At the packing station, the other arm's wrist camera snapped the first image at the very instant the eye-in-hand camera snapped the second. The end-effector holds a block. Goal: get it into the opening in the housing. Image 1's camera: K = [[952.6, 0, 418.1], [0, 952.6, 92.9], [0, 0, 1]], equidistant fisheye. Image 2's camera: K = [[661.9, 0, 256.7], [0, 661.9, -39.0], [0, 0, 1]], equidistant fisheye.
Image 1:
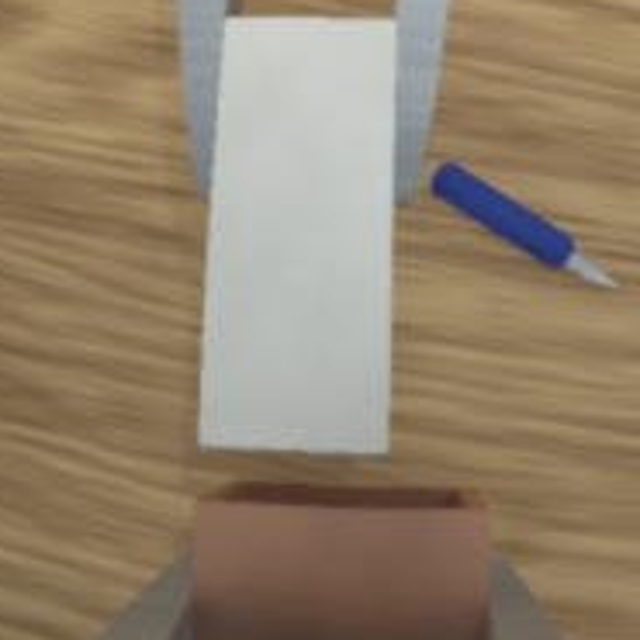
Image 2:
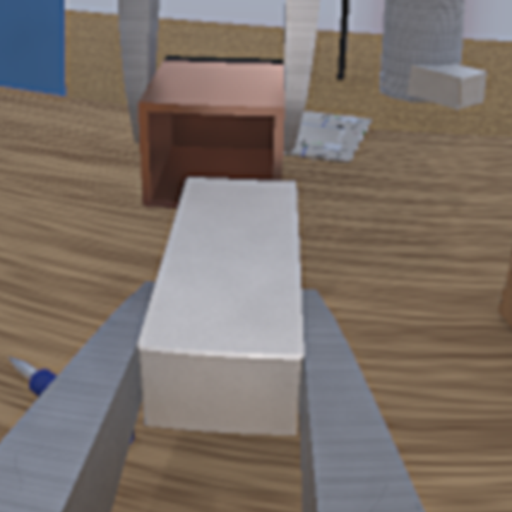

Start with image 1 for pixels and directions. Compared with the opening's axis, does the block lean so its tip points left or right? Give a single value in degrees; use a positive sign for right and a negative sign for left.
0
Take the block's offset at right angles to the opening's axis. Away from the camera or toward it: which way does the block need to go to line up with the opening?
toward
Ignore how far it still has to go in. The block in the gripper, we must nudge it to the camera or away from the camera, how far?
To the camera, 16.8 mm.
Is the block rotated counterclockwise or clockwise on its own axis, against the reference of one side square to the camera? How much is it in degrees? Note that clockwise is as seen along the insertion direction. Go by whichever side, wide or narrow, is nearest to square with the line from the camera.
clockwise, 6°
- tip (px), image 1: (299, 449)
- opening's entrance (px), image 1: (347, 495)
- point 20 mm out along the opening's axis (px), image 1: (350, 384)
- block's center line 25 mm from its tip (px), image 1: (303, 322)
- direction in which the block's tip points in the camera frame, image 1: [-0.02, 0.95, -0.31]
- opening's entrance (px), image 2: (210, 160)
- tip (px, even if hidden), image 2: (240, 214)
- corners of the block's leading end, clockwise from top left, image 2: (189, 178), (293, 182), (290, 247), (190, 243)
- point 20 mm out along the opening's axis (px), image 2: (204, 187)
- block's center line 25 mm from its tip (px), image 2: (236, 255)
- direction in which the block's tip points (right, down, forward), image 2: [0.03, -0.13, 0.99]
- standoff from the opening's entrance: 7.1 mm
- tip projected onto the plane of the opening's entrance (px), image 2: (242, 204)
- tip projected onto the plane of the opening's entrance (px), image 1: (298, 484)
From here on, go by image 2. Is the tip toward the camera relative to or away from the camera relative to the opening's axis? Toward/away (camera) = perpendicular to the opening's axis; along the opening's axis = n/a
away
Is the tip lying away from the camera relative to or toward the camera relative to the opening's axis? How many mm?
away, 14.3 mm
